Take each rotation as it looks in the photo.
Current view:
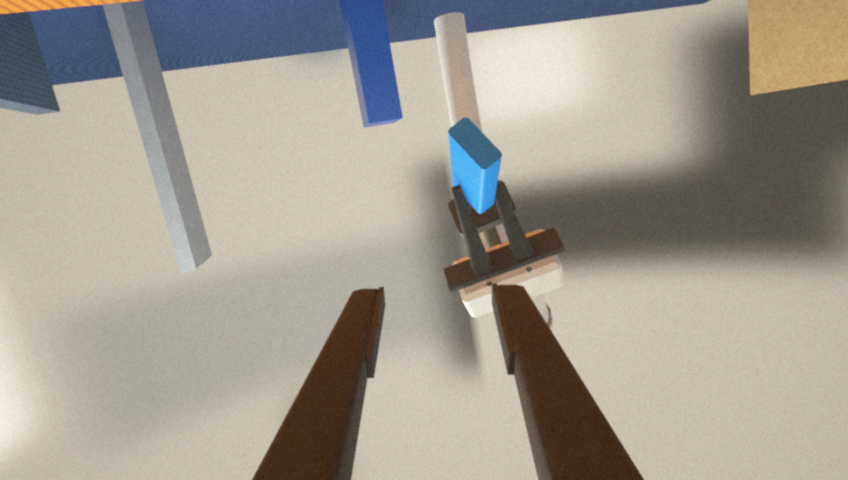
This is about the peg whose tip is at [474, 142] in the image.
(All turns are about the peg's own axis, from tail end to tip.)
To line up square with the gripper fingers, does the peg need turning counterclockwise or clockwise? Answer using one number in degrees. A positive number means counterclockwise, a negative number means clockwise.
-20
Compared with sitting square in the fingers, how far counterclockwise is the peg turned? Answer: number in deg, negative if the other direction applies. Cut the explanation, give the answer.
+20
